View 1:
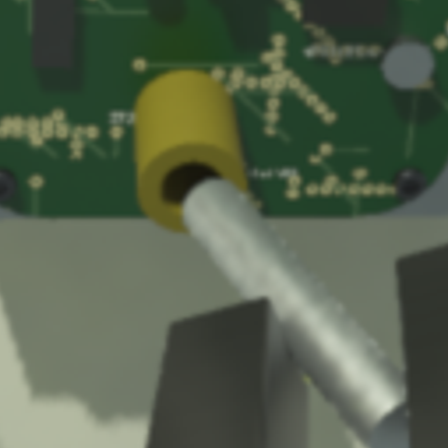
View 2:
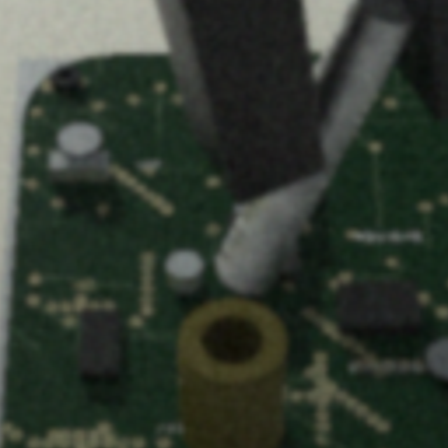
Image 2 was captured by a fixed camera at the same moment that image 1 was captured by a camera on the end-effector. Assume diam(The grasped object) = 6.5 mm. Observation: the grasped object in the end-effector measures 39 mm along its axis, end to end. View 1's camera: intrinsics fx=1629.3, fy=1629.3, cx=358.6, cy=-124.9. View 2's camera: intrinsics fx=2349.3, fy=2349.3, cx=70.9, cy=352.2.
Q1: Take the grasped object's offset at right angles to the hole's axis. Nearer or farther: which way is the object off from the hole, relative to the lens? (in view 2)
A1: Farther

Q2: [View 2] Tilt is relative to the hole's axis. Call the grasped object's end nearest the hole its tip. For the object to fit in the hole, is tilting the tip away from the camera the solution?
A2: Yes
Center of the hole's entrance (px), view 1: (192, 188)
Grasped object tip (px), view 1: (211, 207)
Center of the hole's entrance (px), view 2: (232, 340)
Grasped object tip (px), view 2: (244, 271)
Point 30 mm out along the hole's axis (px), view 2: (232, 149)
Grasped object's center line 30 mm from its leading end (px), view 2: (351, 70)
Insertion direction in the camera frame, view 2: [0.05, 0.63, 0.77]
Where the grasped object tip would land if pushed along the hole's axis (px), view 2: (244, 318)
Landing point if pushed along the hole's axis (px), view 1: (206, 165)
